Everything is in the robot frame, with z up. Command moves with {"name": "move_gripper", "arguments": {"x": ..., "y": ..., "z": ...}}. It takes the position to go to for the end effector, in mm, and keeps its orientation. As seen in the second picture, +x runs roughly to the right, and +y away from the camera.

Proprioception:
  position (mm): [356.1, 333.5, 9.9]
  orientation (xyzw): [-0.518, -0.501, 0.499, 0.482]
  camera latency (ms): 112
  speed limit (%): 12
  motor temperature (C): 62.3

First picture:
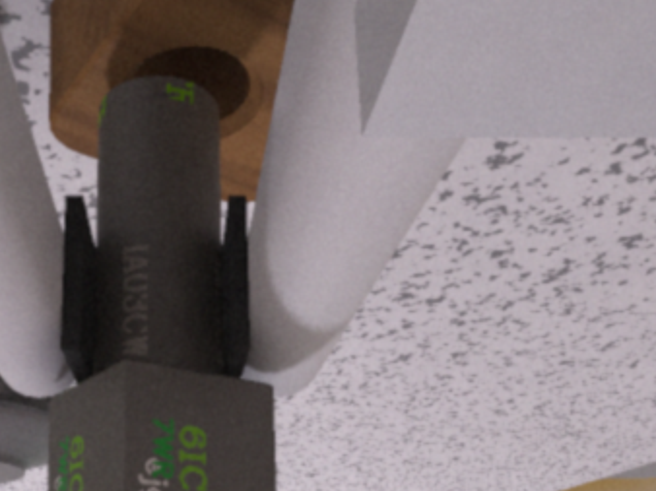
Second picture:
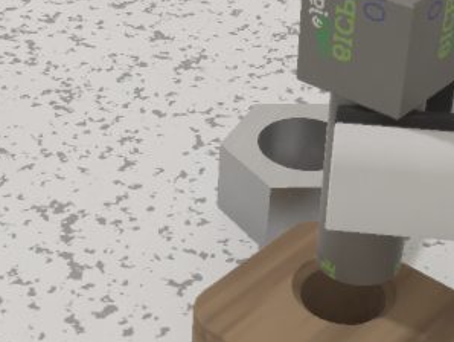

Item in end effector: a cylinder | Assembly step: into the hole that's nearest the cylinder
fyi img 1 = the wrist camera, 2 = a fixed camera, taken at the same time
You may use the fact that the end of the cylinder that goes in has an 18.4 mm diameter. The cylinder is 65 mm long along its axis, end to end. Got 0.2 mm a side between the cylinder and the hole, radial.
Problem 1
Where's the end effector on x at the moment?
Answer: 356.1
